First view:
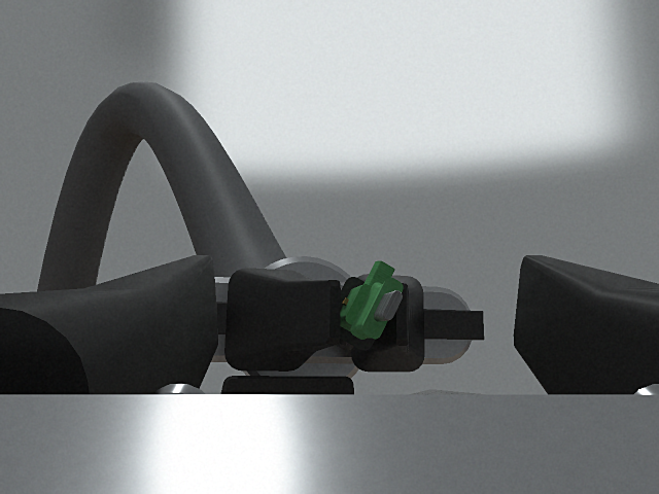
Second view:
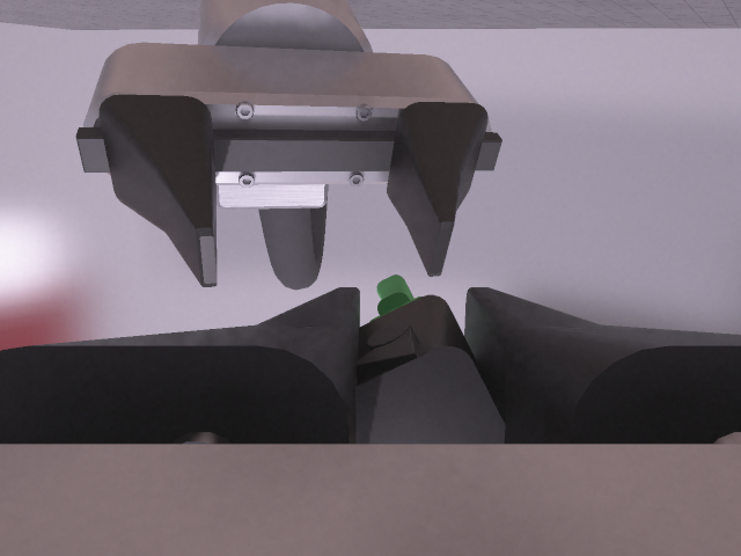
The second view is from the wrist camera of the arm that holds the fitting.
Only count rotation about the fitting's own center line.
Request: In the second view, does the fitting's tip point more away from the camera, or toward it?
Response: Away

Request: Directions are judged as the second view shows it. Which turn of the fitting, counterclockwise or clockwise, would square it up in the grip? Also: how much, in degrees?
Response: Clockwise, 27°
